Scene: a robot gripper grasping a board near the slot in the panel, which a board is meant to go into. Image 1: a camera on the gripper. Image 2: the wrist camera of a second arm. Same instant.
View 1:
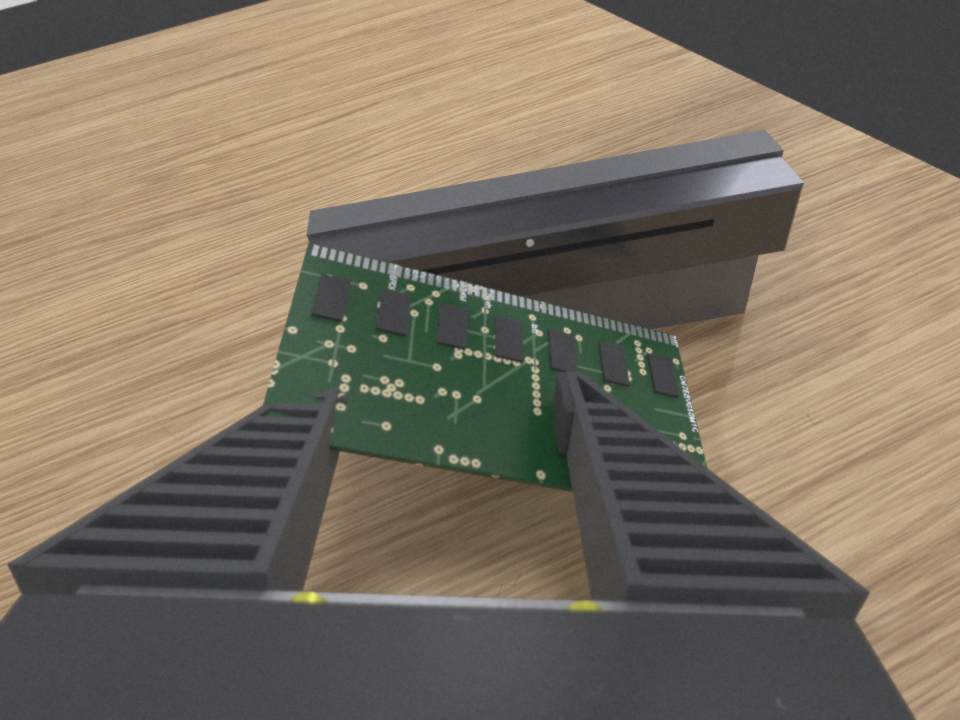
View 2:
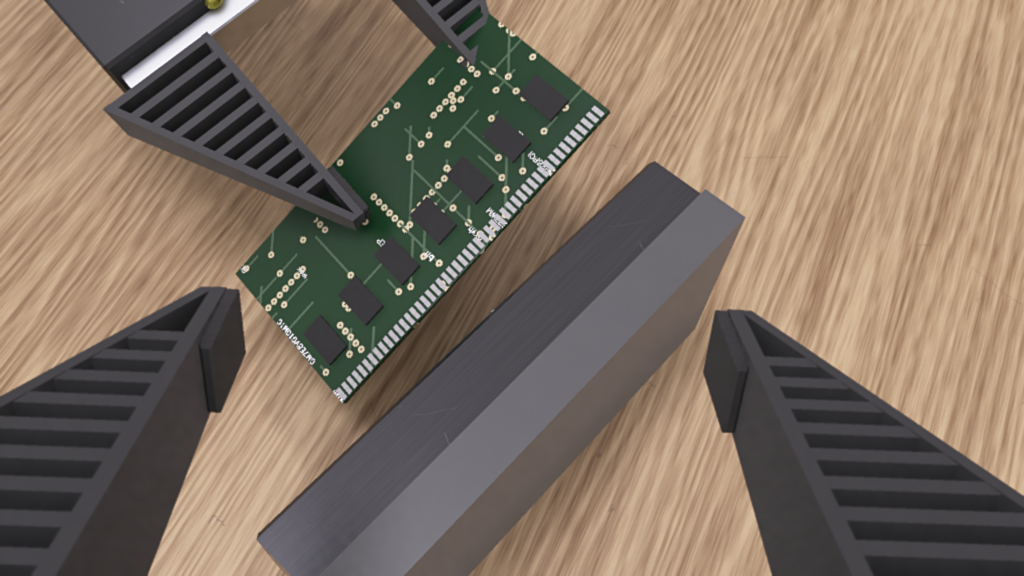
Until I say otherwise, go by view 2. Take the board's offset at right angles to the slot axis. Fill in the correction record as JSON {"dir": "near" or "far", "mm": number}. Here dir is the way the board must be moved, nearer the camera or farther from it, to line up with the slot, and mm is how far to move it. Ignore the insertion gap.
{"dir": "near", "mm": 3.1}
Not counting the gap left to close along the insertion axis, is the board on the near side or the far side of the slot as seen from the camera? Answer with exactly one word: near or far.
far
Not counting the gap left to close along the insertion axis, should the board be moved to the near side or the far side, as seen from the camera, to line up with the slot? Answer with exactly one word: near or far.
near
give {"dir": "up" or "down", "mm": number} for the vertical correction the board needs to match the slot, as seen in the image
{"dir": "down", "mm": 8.6}
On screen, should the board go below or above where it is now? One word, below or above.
below
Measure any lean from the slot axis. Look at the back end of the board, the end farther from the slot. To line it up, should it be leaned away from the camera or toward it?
Toward it
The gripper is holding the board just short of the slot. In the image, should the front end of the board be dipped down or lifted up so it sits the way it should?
up
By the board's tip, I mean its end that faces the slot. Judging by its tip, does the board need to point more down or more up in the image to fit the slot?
up
